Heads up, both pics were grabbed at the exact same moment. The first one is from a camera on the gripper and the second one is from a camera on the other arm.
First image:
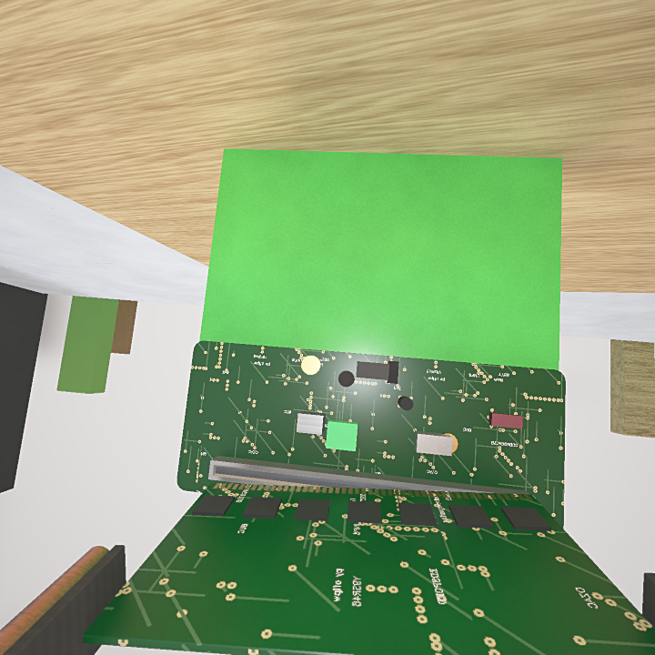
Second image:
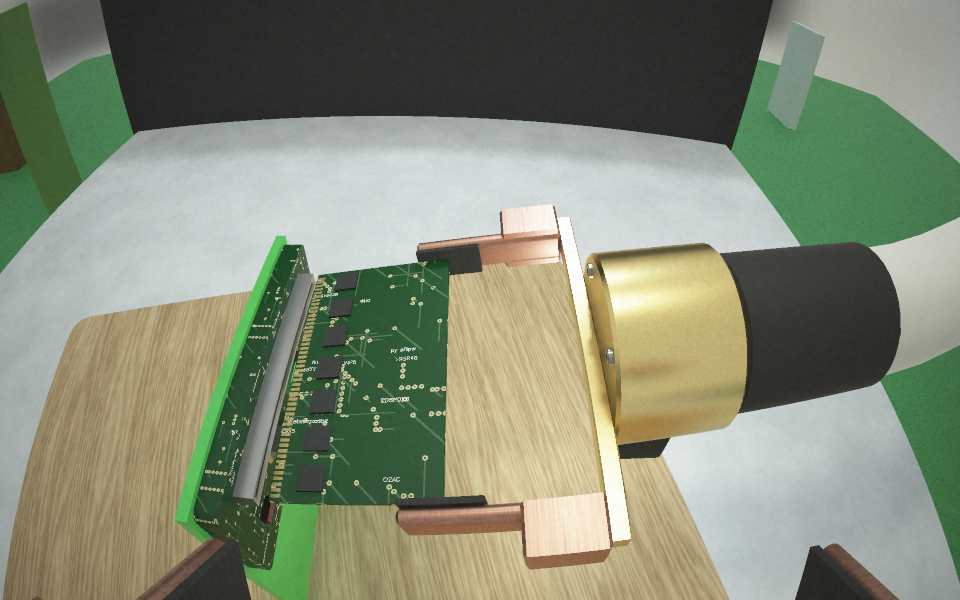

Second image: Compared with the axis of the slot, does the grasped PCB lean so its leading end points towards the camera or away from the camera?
Away
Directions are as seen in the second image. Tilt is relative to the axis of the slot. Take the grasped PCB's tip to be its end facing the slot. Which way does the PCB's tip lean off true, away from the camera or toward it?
Away
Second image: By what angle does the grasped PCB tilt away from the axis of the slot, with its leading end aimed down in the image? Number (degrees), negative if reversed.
5.3
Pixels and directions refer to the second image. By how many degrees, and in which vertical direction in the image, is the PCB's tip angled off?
5.3° down
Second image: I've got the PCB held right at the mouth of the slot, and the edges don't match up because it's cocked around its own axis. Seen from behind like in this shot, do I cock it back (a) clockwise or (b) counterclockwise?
a
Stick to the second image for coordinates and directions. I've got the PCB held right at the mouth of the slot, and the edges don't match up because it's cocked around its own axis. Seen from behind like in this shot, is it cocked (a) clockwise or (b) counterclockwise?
b
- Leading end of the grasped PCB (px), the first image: [365, 490]
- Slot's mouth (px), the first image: [365, 488]
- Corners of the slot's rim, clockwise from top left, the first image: [221, 467], [521, 502], [521, 510], [220, 474]
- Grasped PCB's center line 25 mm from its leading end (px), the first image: [367, 540]
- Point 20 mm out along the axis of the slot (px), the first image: [365, 510]
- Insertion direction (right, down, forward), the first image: [0.09, 0.12, 0.99]
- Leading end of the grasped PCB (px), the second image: [294, 373]
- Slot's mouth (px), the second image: [286, 372]
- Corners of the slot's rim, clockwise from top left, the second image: [312, 283], [313, 286], [259, 493], [257, 490]
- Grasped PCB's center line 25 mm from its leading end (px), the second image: [357, 369]
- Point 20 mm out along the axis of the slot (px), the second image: [339, 374]
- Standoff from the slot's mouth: 3.0 mm
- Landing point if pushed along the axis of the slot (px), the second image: [286, 373]
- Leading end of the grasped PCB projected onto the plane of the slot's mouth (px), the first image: [365, 487]
